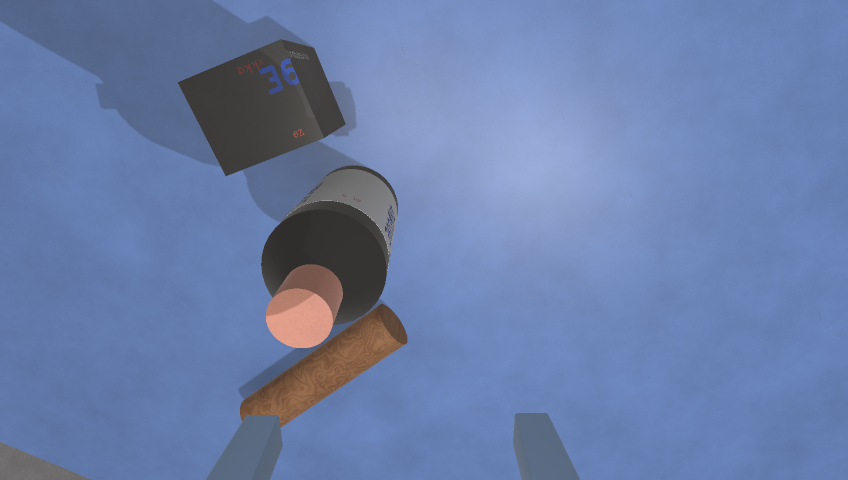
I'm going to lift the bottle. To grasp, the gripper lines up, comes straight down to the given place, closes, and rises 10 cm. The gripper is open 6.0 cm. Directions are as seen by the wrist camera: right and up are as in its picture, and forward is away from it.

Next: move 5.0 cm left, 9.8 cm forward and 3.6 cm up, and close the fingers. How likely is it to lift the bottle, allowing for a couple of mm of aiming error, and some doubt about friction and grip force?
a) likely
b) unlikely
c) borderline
c
